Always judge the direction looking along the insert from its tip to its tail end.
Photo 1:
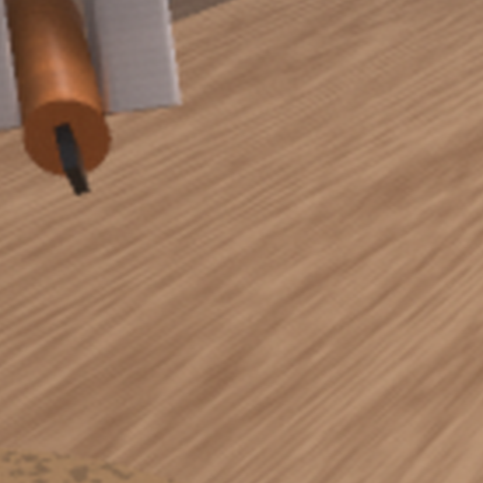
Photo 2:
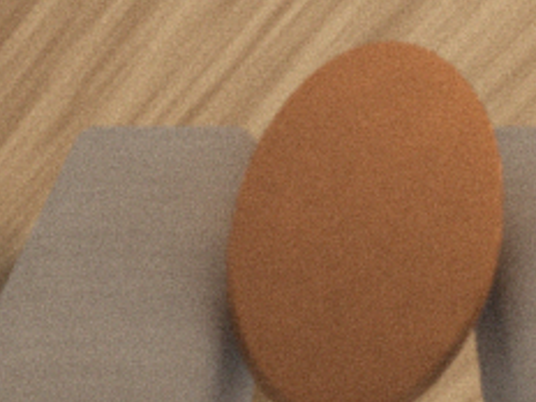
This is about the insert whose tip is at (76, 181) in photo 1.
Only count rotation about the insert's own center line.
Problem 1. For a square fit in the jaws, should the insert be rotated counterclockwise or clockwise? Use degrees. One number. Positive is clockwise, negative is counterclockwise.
15
